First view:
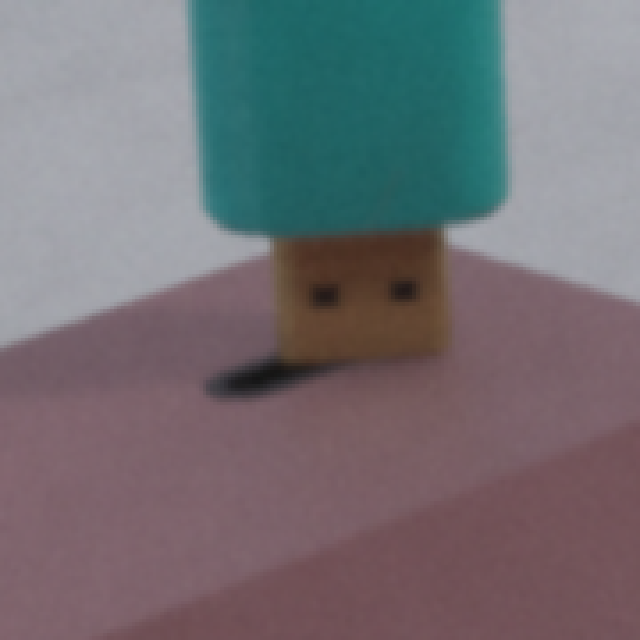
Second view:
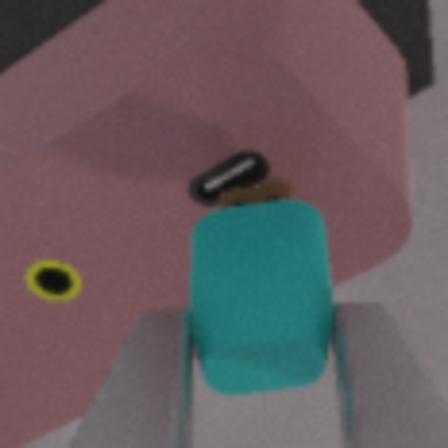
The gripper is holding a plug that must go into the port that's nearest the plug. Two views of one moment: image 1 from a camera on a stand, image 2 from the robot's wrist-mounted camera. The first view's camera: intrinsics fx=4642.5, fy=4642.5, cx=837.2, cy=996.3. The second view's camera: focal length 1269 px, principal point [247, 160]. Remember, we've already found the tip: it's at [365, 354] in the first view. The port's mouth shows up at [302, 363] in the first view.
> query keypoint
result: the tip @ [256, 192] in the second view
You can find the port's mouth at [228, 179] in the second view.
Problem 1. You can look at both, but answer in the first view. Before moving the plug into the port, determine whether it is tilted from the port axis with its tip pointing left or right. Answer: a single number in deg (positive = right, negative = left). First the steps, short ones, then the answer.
Tip at [365, 354]
10 mm back along its center line: [353, 147]
If it were straight, that would be at [331, 150]
The difference has a component of 22.1 px right
At about 21.62 px/mm, that's 22.1 / 21.62 = 1.0 mm
Its tail end leans asin(1.0 / 10) = 6° that way, so its tip points left
Answer: -6

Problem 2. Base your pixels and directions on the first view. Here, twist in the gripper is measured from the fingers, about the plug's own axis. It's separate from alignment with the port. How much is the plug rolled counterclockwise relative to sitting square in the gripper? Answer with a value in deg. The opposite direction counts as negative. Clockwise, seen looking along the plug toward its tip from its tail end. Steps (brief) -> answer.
Across its tip, its midline runs from [279, 360] to [451, 347]
Square in the fingers, that would run from [278, 357] to [452, 351]
So it's rolled about 7° counterclockwise
Answer: 7

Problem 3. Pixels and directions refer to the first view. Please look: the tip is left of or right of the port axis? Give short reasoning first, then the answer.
Tip at [365, 354], port at [302, 363]
Gap along the axis ≈ 0.6 mm
Pushed straight in, it lands at [367, 365]
Its miss has a component of 64.0 px right
Scale that way ≈ 21.11 px/mm
Offset = 64.0 / 21.11 = 3.0 mm
Answer: right

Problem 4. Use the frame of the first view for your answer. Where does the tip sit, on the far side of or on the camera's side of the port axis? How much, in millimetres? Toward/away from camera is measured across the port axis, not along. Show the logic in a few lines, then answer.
The first view: tip at [365, 354], port at [302, 363]
The second view: tip at [256, 192], port at [228, 179]
Let g be the gap along the axis, d the offset away from the first view's camera, and s the offset to the right in the first view
s ≈ 3.0 mm
In the first view it looks 0.0 mm out along the axis: 0.94 g + 0.33 d = 0.0
In the second view it looks 1.1 mm out along the axis: 0.62 g - 0.76 d - 0.19 s = 1.1
Solving: g = 0.6 mm, d = -1.7 mm
Answer: camera's side, 1.7 mm

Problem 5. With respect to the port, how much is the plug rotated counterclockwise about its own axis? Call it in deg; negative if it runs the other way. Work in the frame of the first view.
-29

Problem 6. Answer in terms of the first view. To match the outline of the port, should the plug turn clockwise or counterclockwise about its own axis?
counterclockwise
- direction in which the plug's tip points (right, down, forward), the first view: [0.01, 0.90, 0.43]
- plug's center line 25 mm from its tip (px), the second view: [262, 347]
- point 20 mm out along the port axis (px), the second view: [209, 302]
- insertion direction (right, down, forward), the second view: [0.08, -0.61, 0.79]
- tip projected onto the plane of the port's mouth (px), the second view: [256, 189]

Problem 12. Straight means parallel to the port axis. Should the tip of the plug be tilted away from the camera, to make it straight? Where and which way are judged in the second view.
No

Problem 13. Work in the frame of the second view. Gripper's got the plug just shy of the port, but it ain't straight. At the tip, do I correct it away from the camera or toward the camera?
Toward

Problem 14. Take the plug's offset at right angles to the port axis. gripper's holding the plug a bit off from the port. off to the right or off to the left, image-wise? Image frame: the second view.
to the right

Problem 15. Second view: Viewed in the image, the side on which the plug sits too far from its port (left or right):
Right

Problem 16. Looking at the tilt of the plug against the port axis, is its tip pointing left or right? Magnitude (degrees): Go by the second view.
left, 5 deg
